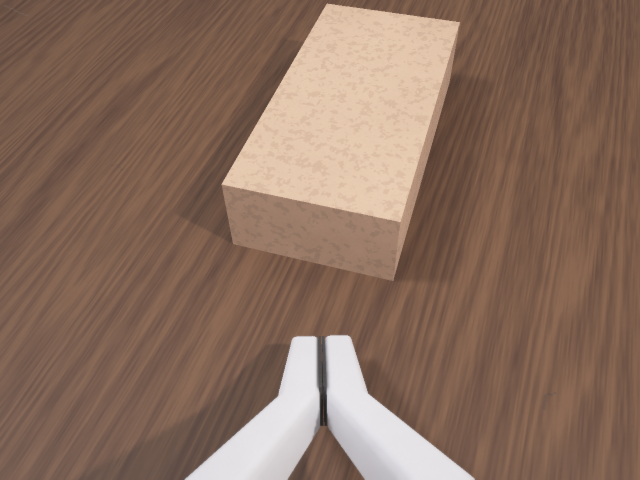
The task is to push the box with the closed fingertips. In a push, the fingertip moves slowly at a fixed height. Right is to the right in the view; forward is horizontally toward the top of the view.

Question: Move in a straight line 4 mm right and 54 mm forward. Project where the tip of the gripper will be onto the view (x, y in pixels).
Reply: [334, 202]

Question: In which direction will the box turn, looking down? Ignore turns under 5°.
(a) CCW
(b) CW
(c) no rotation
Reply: c
